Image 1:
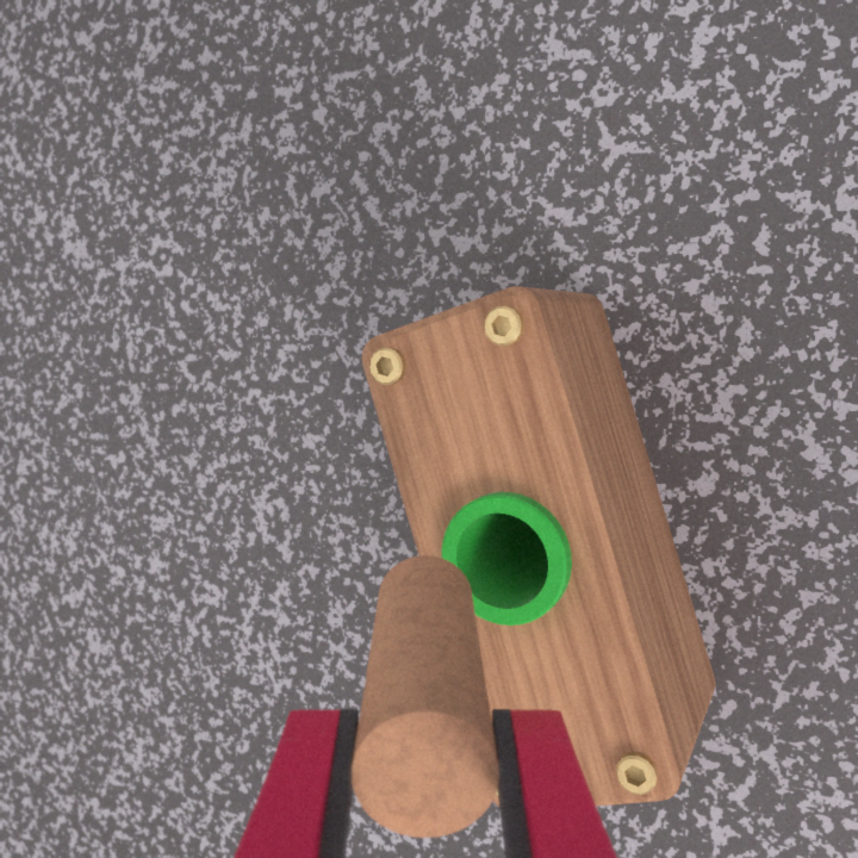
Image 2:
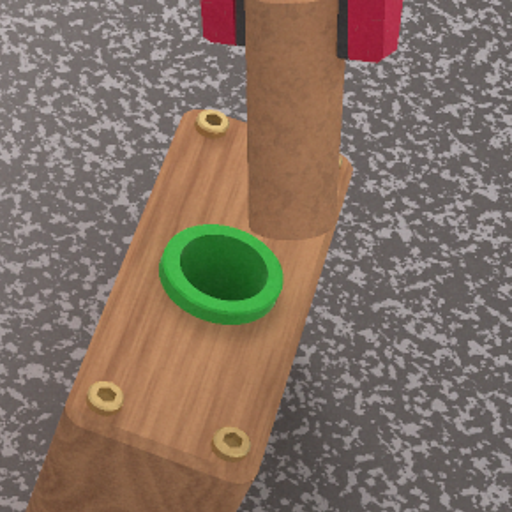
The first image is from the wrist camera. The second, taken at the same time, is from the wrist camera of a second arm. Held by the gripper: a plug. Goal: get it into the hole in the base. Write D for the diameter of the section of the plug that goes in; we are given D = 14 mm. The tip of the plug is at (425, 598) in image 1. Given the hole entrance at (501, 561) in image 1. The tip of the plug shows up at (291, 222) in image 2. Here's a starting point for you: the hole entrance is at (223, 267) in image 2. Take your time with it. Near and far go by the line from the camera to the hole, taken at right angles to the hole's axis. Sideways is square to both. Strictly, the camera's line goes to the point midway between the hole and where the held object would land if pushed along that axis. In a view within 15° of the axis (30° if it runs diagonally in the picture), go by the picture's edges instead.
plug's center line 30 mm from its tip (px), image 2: (295, 42)
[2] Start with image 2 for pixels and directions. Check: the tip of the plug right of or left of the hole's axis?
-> right
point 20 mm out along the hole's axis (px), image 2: (261, 183)
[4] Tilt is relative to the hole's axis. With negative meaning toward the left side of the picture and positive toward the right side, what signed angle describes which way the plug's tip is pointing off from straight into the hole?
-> +21.4°
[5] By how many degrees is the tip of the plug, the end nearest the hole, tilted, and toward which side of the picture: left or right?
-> 21.4° to the right
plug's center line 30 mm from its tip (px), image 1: (425, 725)
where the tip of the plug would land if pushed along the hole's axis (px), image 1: (462, 574)
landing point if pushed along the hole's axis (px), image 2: (265, 278)
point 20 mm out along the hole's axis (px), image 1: (448, 597)
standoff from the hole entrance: 13.6 mm
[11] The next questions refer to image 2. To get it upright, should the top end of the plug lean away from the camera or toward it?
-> toward
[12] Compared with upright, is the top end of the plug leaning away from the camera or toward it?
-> away
